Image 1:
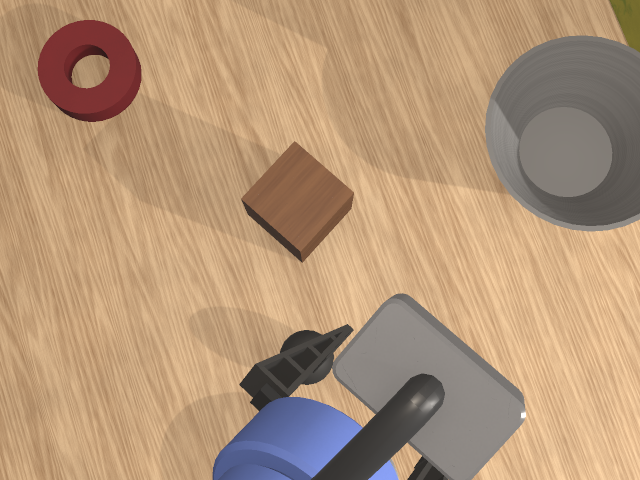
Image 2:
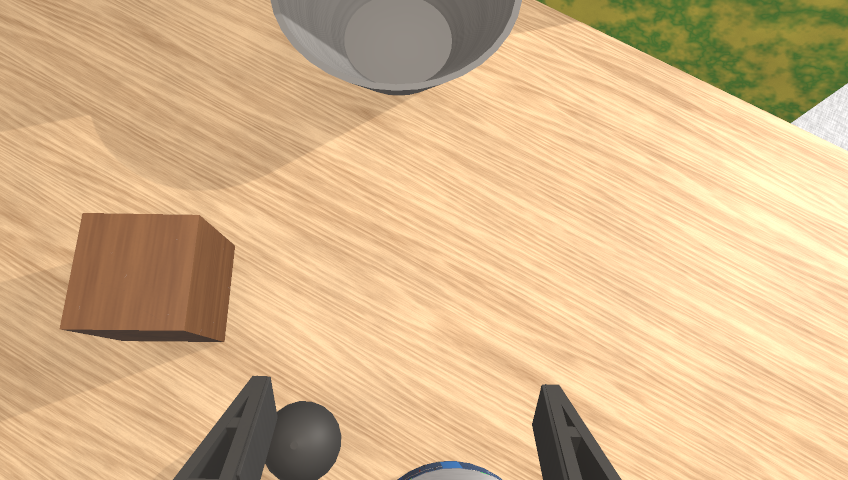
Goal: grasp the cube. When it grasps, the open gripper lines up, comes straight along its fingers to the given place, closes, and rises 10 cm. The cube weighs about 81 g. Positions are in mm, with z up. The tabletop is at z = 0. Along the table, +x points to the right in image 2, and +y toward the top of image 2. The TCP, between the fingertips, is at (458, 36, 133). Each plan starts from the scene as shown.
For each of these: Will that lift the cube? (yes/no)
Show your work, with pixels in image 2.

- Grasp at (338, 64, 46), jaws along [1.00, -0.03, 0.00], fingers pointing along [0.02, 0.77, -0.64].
Open fingertips: (42, 327) and (205, 332)
Their height above the table: 46 mm
Way in: clear.
The fingers overlap it by 4 mm from their tips.
Width at the pads: 51 mm
Once gripped, the pads press on it head-on.
Weight: about 81 g
Center of mass: (158, 282)
The pads can hold that.
Answer: yes

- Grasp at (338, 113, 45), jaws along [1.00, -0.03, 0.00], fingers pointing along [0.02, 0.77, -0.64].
Open fingertips: (68, 218) and (220, 224)
Their height above the table: 45 mm
Way in: clear.
The fingers overlap it by 20 mm from their tips.
Width at the pads: 51 mm
Once gripped, the pads press on it head-on.
Weight: about 81 g
Center of mass: (158, 282)
The pads can hold that.
Answer: yes

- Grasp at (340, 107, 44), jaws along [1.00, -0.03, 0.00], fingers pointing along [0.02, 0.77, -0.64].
Open fingertips: (72, 232) and (225, 237)
Their height above the table: 44 mm
Way in: clear.
The fingers overlap it by 22 mm from their tips.
Width at the pads: 51 mm
Once gripped, the pads press on it head-on.
Weight: about 81 g
Center of mass: (158, 282)
The pads can hold that.
Answer: yes
